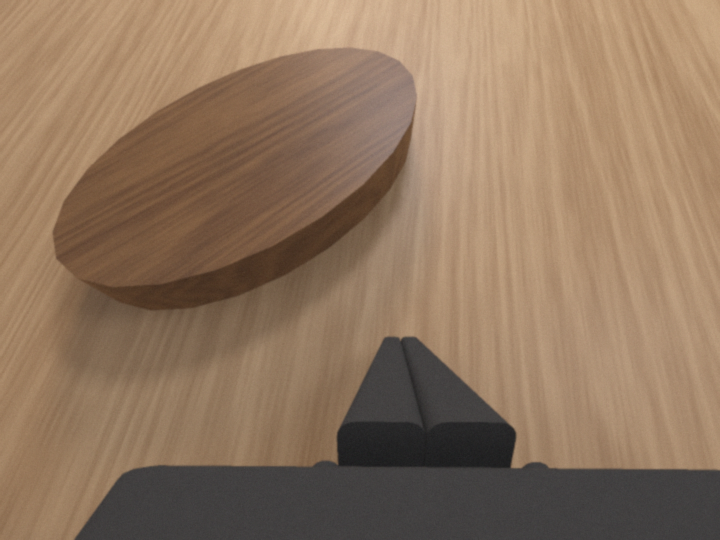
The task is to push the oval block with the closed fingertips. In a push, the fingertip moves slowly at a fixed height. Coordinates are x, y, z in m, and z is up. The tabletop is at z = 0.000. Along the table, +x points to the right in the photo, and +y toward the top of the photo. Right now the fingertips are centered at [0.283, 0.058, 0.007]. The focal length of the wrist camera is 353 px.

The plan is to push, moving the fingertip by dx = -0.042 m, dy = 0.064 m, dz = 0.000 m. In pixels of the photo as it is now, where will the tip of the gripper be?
[286, 195]

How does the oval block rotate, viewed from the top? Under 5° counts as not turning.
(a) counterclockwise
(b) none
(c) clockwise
b
